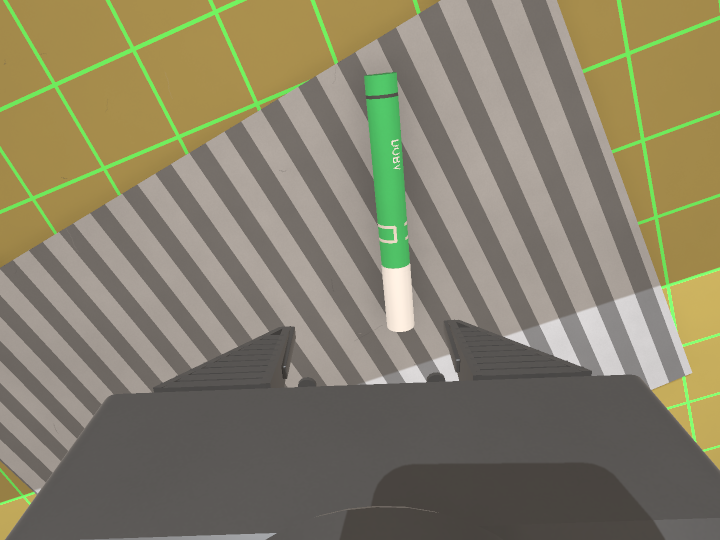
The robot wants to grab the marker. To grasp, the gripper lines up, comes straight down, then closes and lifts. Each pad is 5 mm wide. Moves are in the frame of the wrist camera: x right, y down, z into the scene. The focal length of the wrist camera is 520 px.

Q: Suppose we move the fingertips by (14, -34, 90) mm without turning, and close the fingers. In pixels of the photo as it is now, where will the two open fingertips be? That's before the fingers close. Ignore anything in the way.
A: (342, 247) and (442, 242)

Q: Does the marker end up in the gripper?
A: No.
